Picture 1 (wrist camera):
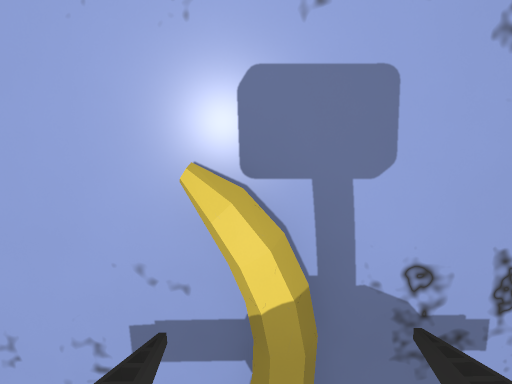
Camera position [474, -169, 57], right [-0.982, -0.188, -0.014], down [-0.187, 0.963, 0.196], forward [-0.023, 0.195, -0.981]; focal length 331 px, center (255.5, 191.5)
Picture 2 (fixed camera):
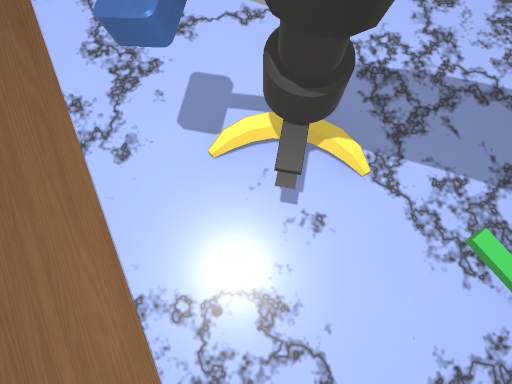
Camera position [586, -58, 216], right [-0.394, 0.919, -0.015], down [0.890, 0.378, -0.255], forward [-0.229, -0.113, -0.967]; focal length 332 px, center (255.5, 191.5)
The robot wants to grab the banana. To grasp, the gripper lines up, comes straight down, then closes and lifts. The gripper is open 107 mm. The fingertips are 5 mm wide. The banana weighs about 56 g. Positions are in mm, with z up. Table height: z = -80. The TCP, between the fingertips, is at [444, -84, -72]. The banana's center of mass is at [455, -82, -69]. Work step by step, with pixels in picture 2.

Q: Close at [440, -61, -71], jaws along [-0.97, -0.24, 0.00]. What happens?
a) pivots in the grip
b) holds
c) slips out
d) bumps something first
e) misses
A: Open fingertips: [311, 183] and [324, 80]
Their height above the table: 9 mm
Way in: clear.
The fingers overlap it by 15 mm from their tips.
Width at the pads: 28 mm
Once gripped, the pads press on it about 5° from head-on.
Weight: about 56 g
Center of mass: [291, 133], 25 mm horizontally from the middle of where it's gripped
The pads can hold that.
Answer: b
